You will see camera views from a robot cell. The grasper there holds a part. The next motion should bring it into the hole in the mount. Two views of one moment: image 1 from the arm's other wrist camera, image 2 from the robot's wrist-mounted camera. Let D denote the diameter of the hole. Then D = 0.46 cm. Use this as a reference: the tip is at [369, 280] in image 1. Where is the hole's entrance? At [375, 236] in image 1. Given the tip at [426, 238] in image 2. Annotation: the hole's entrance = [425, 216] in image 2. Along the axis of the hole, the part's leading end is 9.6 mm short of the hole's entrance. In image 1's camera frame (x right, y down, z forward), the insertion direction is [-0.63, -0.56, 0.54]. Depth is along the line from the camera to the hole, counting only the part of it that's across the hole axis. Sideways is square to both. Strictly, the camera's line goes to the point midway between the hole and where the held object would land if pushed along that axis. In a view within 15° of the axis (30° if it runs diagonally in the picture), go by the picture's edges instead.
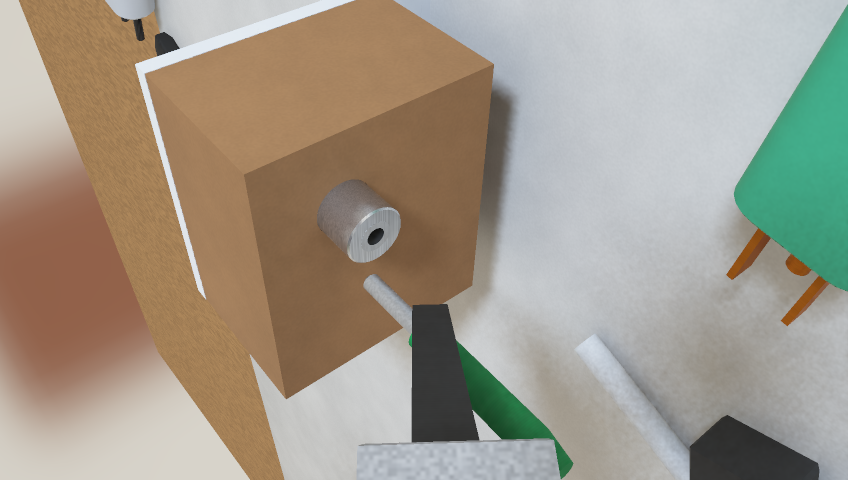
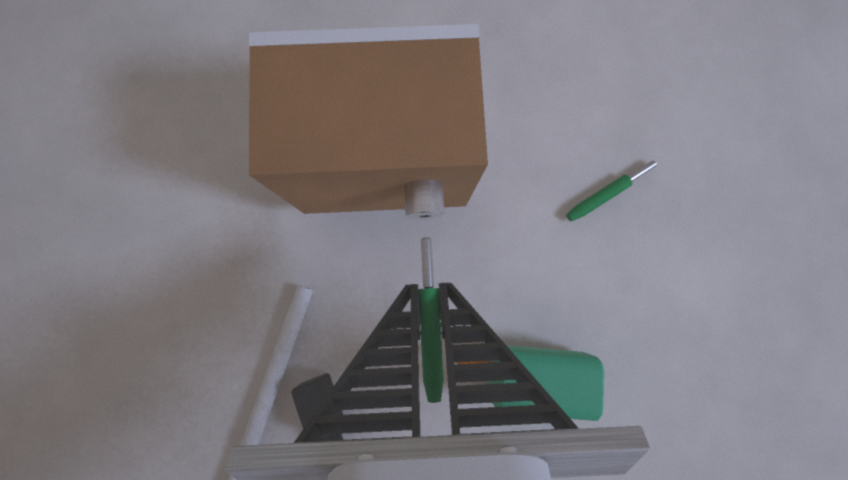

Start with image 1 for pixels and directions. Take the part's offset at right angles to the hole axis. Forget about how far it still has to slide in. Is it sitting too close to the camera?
Yes

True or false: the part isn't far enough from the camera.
True
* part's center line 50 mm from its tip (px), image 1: [537, 446]
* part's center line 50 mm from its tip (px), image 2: [433, 382]
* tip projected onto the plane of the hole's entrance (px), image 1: [343, 254]
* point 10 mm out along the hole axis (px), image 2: [426, 242]
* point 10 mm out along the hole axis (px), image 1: [403, 262]
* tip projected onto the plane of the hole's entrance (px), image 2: [424, 211]
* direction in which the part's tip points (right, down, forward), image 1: [-0.63, -0.56, 0.54]

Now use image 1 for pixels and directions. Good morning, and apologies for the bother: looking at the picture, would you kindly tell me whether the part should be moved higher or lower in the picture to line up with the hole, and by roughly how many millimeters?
Higher, by 7.7 mm
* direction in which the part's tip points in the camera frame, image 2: [-0.05, -0.99, 0.13]

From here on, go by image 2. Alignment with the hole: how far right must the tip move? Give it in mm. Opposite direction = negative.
0.0

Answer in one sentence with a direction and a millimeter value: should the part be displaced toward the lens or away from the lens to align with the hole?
It should be displaced 8.7 mm away from the lens.

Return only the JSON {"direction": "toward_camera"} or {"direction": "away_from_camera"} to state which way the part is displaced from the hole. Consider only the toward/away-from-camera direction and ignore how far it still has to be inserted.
{"direction": "toward_camera"}

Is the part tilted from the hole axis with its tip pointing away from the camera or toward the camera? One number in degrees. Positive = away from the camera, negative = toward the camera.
0
